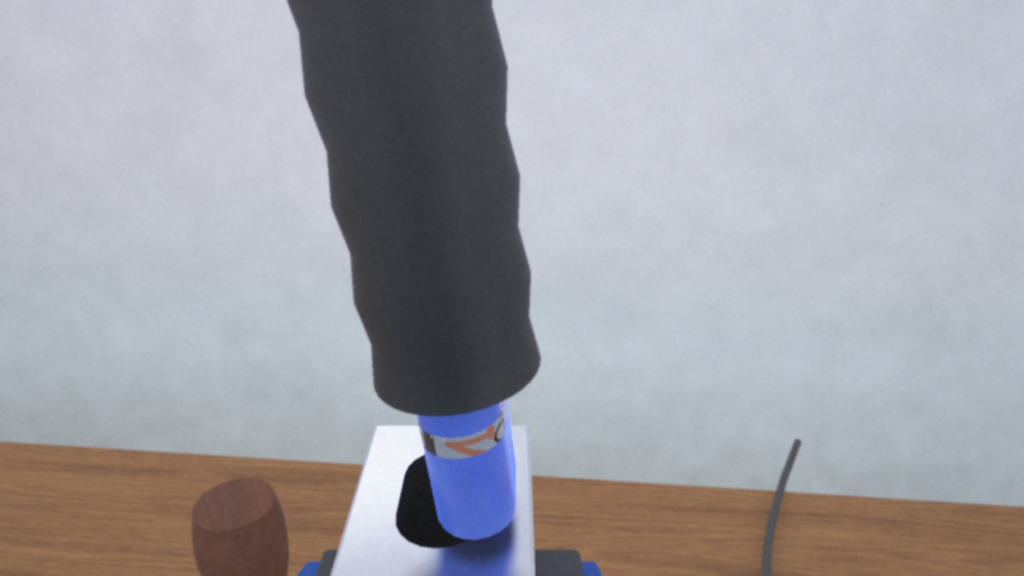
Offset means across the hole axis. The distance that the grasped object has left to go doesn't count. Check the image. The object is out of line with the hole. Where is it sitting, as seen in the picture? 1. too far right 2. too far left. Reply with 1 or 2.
1
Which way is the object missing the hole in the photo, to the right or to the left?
It's missing it to the right.
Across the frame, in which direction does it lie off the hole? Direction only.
right
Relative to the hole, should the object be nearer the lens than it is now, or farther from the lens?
Farther
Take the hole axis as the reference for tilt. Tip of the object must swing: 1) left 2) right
1
